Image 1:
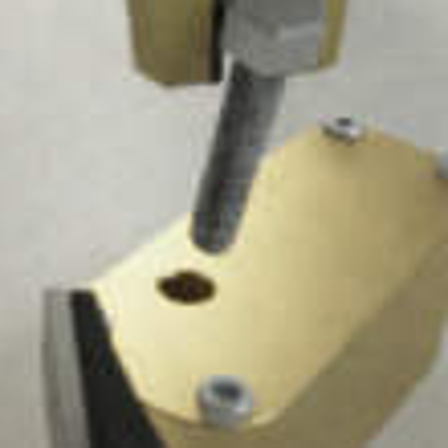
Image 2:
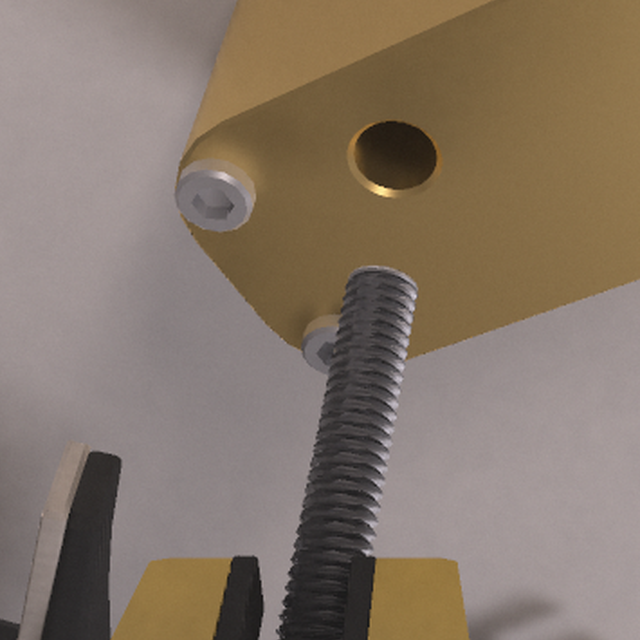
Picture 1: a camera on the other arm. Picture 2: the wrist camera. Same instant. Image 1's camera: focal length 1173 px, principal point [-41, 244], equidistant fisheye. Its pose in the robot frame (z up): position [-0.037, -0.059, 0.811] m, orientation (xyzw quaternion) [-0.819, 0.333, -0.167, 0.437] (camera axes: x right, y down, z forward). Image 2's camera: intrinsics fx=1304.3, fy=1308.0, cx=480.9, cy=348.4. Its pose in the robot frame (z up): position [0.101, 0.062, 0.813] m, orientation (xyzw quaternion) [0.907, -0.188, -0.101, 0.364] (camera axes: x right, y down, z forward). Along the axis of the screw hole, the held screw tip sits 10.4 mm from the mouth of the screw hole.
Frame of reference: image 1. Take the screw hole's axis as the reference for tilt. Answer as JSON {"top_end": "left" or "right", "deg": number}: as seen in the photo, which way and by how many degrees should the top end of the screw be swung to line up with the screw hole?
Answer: {"top_end": "left", "deg": 6}
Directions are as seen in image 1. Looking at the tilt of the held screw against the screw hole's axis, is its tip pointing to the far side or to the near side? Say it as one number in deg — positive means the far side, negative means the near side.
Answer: +19
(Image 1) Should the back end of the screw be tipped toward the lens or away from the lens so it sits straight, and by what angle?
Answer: Away from the lens, 19°
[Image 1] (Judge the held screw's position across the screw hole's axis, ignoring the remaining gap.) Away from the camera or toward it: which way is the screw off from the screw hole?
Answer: toward
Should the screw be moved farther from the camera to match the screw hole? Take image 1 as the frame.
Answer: Yes
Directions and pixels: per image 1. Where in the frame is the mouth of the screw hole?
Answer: [186, 286]
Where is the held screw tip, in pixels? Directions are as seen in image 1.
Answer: [211, 237]
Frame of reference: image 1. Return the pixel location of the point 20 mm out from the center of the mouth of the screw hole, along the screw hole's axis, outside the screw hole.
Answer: [201, 148]
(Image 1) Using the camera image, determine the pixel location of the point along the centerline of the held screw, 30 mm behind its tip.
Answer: [263, 56]
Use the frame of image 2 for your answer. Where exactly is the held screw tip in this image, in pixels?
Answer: [383, 282]
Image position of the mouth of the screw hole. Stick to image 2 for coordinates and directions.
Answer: [394, 159]
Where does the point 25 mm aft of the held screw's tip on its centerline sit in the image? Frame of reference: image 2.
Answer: [327, 579]
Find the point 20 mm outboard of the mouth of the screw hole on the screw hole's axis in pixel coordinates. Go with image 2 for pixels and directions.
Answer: [369, 321]
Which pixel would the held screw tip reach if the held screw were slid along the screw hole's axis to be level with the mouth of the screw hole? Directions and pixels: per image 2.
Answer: [395, 203]
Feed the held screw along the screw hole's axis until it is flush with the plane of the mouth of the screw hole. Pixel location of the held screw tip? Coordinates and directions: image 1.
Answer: [202, 307]
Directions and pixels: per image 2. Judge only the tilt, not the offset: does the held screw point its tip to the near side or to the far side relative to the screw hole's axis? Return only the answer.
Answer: near side
